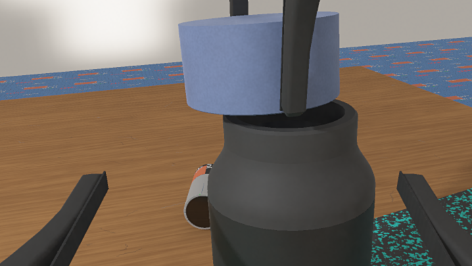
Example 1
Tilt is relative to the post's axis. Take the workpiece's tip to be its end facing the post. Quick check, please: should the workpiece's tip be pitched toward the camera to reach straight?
No

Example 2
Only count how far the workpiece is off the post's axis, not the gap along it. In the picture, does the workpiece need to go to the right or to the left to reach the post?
It needs to go to the right.

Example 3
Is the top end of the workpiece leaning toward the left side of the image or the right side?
Left side

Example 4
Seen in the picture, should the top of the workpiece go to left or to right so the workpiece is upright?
right

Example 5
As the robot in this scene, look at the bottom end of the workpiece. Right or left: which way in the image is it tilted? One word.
right
